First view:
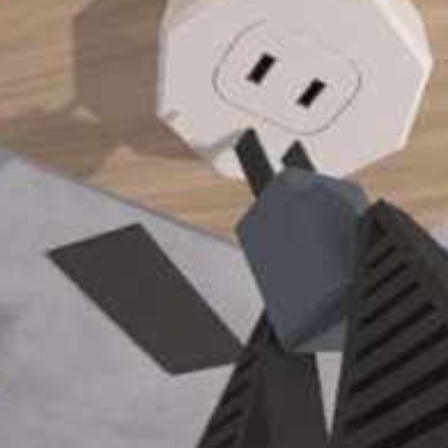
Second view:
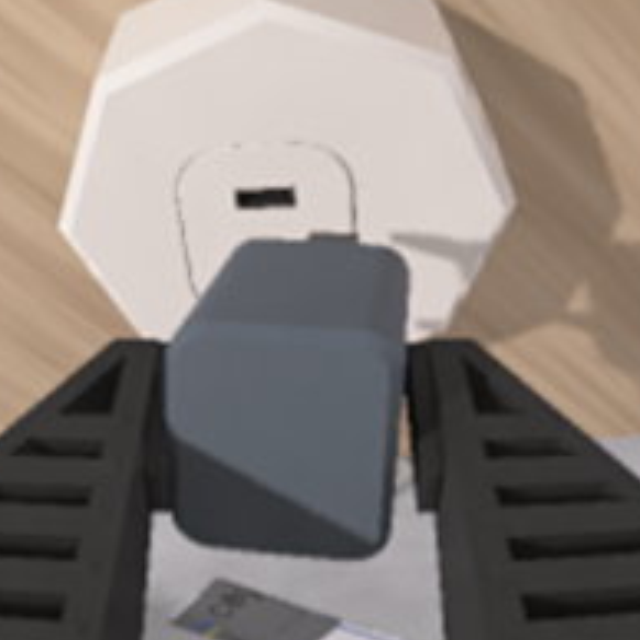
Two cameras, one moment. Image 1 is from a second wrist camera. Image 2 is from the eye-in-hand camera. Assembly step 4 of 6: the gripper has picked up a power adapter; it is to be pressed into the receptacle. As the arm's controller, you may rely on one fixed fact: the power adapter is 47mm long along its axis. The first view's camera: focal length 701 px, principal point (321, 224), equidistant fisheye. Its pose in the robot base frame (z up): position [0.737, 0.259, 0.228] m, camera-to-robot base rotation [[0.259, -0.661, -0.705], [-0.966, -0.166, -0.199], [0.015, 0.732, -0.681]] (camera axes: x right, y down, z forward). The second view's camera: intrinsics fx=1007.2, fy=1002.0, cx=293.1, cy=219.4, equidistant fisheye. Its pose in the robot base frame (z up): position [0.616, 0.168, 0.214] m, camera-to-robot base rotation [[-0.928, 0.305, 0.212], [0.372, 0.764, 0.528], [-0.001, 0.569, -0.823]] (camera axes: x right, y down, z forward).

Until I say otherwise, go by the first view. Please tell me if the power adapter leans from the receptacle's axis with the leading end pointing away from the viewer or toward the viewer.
Toward

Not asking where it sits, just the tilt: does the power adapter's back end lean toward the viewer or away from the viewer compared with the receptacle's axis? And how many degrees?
Away, 4.5°

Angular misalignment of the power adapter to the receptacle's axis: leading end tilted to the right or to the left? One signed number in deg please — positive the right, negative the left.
-21.5

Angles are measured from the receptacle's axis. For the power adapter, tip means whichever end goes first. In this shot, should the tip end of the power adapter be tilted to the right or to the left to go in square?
It should be tilted to the right.

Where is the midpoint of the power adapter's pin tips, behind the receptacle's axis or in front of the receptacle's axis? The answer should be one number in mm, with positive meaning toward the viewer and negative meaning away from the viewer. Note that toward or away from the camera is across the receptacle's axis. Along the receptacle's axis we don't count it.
-7.7

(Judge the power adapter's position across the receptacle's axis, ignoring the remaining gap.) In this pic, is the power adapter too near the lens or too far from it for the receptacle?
Too far

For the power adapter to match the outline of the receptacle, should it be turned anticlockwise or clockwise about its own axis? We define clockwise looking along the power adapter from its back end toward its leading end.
Anticlockwise

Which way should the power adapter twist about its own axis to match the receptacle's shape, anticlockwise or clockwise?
Anticlockwise

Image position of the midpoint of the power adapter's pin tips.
(266, 143)

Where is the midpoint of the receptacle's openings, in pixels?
(286, 81)

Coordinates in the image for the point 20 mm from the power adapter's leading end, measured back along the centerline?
(300, 212)

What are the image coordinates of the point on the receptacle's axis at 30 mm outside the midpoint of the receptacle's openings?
(282, 174)

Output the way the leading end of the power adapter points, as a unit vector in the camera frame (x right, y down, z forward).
[-0.37, -0.75, 0.55]

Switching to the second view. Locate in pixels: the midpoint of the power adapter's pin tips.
(333, 285)

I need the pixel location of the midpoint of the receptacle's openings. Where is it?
(269, 236)

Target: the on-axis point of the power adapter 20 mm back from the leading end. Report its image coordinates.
(315, 340)

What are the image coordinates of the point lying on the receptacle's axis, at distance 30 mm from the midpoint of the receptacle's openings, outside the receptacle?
(263, 388)

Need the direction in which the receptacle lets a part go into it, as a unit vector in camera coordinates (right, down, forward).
[0.00, -0.57, 0.82]

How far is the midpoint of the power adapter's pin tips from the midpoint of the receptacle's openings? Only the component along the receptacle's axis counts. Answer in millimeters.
12.2 mm

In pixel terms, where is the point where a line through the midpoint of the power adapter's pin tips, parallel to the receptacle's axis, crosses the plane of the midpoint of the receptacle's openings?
(330, 230)

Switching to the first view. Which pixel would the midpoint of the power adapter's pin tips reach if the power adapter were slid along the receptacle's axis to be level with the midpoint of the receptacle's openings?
(269, 108)
